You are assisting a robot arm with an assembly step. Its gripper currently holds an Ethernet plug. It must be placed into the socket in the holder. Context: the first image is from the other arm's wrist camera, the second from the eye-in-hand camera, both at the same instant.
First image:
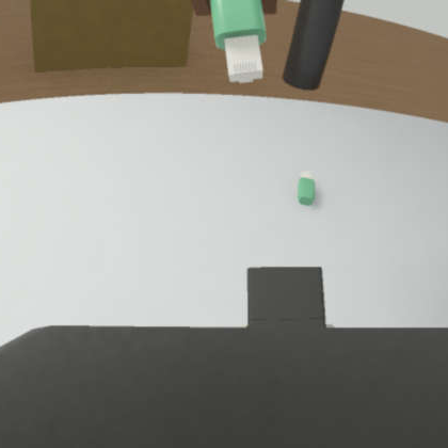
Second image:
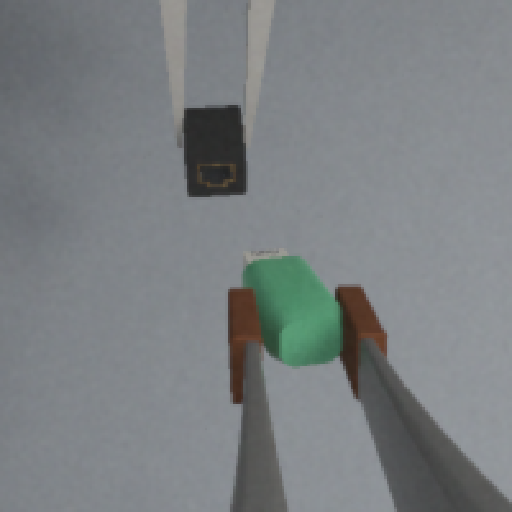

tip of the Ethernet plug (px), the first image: [246, 76]
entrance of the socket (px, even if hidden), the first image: [282, 279]
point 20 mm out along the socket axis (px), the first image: [280, 223]
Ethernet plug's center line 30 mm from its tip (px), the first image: [236, 7]
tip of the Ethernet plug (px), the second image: [263, 261]
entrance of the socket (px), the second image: [216, 173]
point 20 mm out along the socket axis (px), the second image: [218, 208]
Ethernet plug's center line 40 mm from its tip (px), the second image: [301, 324]
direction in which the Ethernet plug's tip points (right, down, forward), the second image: [-0.20, -0.25, 0.95]
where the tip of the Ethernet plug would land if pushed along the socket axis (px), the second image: [245, 123]
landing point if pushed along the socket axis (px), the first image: [247, 252]
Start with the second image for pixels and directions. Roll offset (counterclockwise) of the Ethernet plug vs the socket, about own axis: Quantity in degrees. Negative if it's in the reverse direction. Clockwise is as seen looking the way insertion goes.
-2
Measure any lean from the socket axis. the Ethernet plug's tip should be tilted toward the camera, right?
yes
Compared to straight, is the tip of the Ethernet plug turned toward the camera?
No
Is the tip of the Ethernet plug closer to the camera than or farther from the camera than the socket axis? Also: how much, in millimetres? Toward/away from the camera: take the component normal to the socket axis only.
closer, 20.7 mm
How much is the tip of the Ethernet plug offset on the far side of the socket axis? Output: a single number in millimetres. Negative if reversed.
-20.7
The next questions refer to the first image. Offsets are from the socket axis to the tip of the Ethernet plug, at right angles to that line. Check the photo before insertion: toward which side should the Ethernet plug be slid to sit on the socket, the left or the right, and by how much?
The right, 10.2 mm
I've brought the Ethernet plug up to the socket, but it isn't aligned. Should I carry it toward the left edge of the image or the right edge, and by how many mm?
The right edge, 10.2 mm
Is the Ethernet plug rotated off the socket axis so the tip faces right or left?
right
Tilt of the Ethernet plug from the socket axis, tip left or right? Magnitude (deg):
right, 6°
